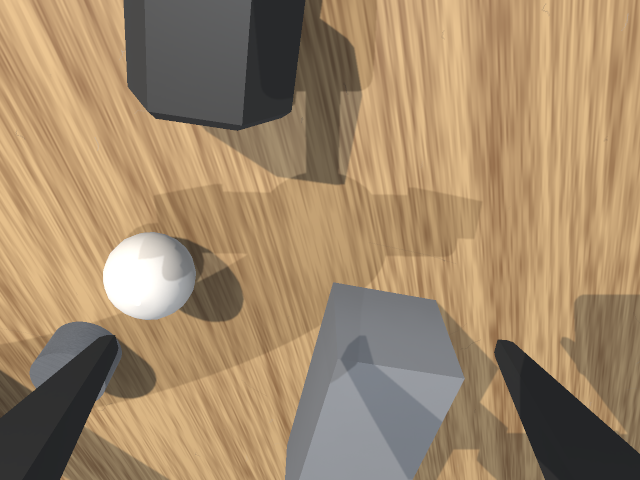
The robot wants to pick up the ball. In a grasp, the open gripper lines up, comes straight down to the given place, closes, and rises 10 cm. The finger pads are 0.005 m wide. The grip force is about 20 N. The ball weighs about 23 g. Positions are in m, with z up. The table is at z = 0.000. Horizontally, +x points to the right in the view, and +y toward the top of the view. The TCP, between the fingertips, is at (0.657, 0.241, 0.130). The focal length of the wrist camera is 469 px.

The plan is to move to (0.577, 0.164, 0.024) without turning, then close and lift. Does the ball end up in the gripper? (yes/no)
no
